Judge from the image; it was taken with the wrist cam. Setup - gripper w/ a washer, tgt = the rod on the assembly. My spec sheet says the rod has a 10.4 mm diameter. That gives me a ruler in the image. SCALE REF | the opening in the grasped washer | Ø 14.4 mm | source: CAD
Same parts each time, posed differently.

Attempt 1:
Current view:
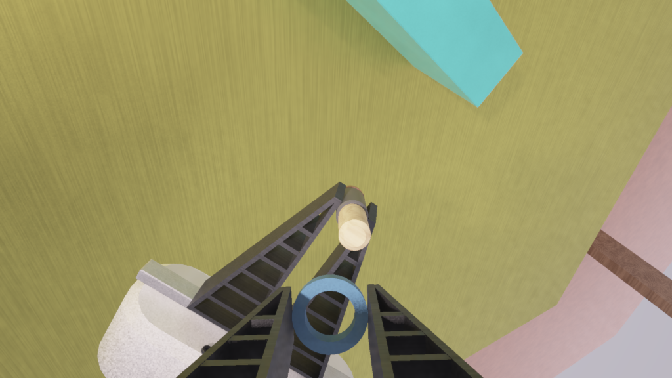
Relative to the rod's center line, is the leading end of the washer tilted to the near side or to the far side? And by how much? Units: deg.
12.6 degrees to the far side
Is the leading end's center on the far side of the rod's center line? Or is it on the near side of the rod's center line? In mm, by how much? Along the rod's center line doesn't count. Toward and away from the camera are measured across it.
18.2 mm to the far side
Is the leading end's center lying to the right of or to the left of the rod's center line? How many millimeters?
8.3 mm left
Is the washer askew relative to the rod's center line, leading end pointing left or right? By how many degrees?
0.6 degrees left
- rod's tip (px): x=354, y=236

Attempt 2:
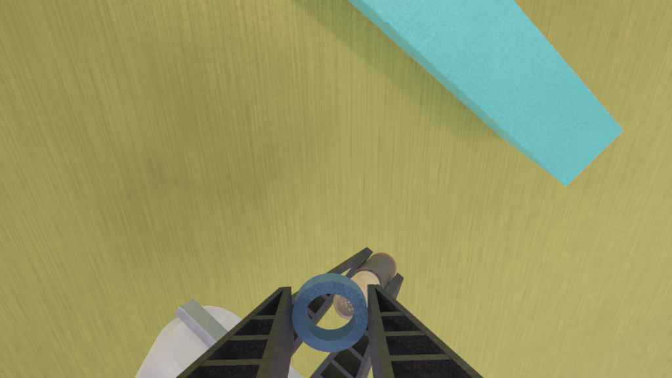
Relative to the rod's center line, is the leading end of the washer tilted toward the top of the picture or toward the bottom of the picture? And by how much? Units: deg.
8.7 degrees up
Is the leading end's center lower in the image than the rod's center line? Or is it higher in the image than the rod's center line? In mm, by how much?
0.3 mm higher
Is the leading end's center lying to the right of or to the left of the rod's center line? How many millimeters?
4.2 mm left
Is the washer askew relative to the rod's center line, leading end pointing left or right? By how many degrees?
15.8 degrees left
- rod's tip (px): x=348, y=304

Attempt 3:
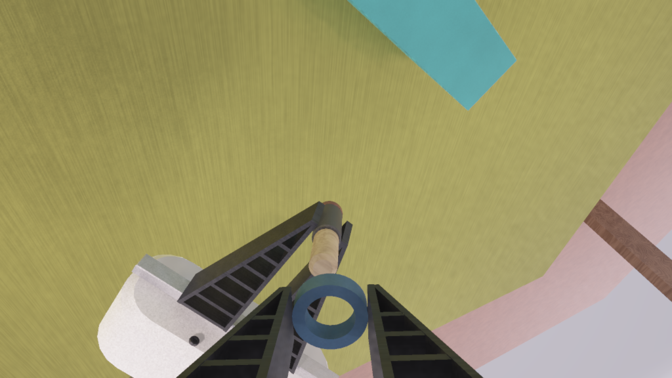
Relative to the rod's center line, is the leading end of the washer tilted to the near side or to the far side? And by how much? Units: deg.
2.1 degrees to the near side
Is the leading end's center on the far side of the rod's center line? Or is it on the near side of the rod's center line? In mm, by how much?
3.3 mm to the near side
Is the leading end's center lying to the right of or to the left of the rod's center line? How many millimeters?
3.6 mm right
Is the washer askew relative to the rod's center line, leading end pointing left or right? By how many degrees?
1.2 degrees left
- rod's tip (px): x=322, y=268

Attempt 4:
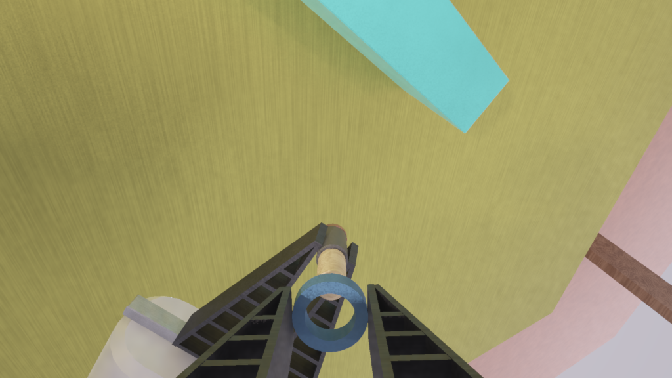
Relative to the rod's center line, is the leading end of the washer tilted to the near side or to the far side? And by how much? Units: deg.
0.0 degrees
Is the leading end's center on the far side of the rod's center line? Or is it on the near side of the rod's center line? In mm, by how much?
0.0 mm
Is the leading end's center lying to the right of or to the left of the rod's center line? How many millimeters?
0.0 mm
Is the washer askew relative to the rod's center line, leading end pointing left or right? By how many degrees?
0.0 degrees
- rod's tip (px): x=331, y=287

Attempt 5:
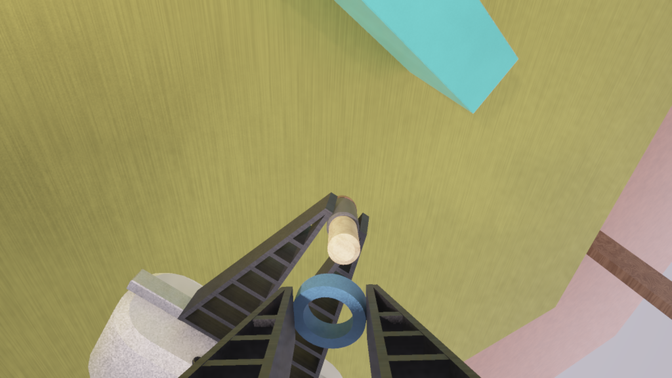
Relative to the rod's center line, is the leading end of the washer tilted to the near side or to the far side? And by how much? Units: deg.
11.5 degrees to the near side
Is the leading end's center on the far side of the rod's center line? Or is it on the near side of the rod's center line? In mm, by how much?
12.4 mm to the far side
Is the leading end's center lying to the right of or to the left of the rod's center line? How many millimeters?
3.8 mm left
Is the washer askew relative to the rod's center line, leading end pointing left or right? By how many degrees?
8.4 degrees right
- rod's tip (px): x=343, y=250

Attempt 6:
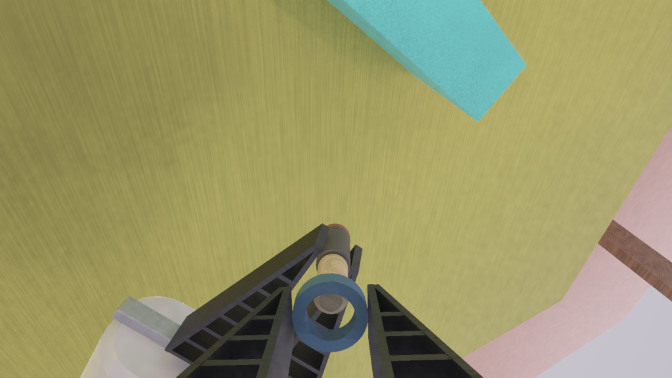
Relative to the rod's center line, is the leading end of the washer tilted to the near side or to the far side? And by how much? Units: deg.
2.3 degrees to the far side
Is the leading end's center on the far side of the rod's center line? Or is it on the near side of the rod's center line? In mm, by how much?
1.7 mm to the far side
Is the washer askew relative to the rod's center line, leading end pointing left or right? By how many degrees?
0.9 degrees left
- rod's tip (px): x=330, y=300

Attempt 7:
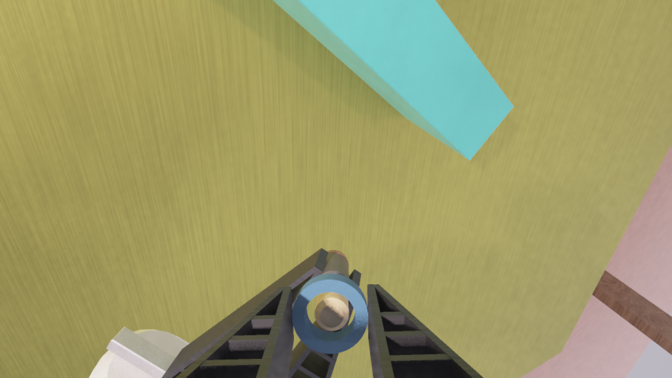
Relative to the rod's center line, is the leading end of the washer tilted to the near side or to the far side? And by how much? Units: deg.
1.6 degrees to the far side
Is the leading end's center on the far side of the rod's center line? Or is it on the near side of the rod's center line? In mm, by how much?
2.6 mm to the near side
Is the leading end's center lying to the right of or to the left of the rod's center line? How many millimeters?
0.3 mm left
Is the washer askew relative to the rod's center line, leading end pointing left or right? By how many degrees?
1.8 degrees right
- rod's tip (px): x=331, y=316

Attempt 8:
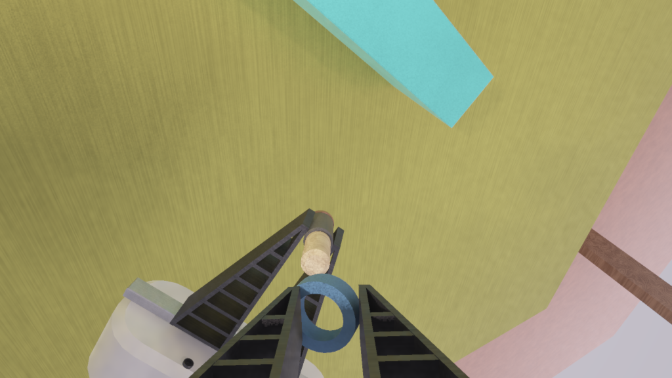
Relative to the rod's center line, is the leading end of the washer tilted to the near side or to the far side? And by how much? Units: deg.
1.9 degrees to the near side
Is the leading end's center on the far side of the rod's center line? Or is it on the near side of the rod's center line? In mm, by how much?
2.5 mm to the far side
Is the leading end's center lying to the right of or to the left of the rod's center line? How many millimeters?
5.0 mm right
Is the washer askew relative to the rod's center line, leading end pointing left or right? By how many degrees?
17.9 degrees right
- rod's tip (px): x=315, y=264
